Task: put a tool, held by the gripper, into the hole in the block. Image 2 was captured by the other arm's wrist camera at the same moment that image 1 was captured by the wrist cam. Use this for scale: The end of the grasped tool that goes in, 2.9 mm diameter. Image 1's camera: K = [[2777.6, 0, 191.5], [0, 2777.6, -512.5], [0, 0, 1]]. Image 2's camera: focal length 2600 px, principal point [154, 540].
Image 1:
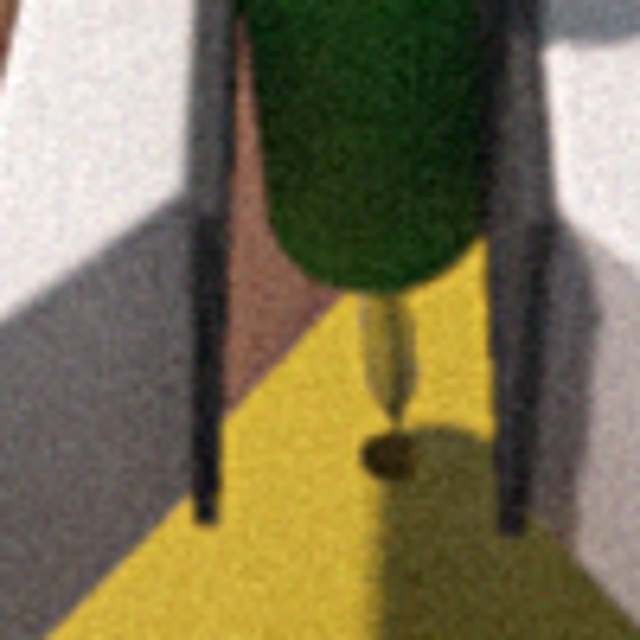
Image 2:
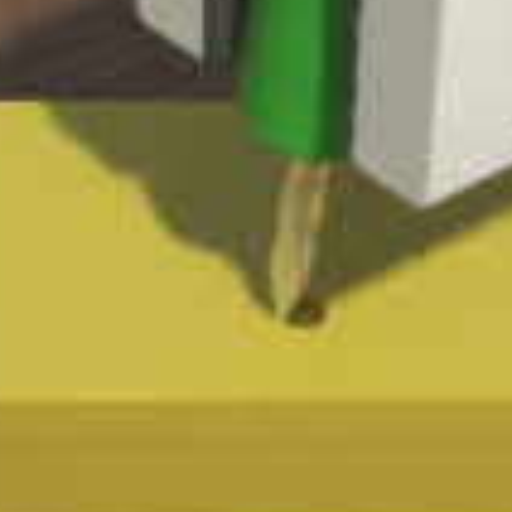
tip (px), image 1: [395, 425]
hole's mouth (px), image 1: [389, 456]
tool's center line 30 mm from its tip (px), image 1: [365, 65]
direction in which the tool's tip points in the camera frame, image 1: [0.09, 0.79, 0.61]
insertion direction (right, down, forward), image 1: [0.09, 0.83, 0.55]
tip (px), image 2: [281, 319]
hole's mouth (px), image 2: [303, 312]
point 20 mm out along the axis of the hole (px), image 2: [328, 101]
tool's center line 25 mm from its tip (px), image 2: [331, 39]
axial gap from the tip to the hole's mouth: 0.2 mm
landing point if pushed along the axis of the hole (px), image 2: [280, 321]
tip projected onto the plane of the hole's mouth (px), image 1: [395, 427]

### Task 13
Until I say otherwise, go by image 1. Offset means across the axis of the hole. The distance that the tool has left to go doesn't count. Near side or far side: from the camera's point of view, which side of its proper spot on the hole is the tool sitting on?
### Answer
Far side

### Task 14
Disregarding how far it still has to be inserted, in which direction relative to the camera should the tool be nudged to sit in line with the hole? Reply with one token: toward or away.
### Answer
toward

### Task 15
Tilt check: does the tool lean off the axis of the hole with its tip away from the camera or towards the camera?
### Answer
away

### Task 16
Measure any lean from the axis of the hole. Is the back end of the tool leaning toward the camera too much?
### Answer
Yes

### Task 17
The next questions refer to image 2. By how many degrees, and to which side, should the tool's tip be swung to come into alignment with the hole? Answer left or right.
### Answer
3 degrees, right

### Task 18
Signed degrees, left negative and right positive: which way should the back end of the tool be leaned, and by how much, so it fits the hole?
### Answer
-3°
